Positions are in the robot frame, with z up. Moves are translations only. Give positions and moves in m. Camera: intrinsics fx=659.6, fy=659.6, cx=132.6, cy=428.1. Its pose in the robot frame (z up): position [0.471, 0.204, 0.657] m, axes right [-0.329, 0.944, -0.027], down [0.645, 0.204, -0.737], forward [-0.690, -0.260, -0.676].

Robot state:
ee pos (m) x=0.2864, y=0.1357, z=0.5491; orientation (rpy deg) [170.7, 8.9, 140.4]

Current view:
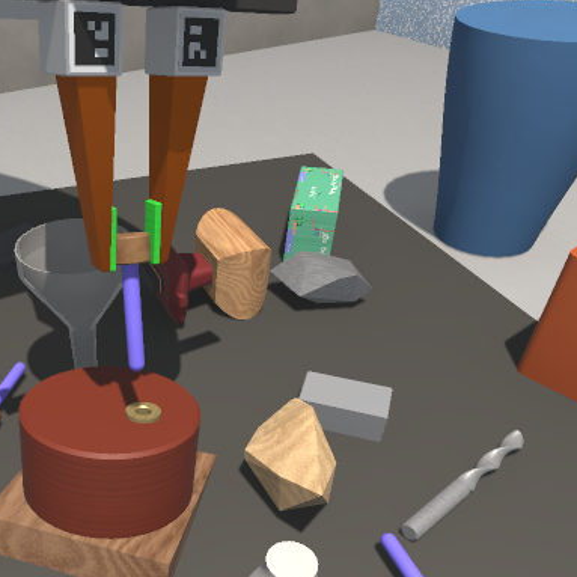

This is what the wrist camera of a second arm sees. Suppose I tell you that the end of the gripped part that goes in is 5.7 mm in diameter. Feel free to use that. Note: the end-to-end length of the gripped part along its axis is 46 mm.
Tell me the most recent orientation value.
[170.7, 8.9, 140.4]
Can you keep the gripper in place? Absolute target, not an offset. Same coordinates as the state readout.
x=0.2864, y=0.1357, z=0.5491
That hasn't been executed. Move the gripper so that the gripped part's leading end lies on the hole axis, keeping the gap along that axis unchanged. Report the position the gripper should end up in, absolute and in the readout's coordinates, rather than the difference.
x=0.2797, y=0.1367, z=0.5477
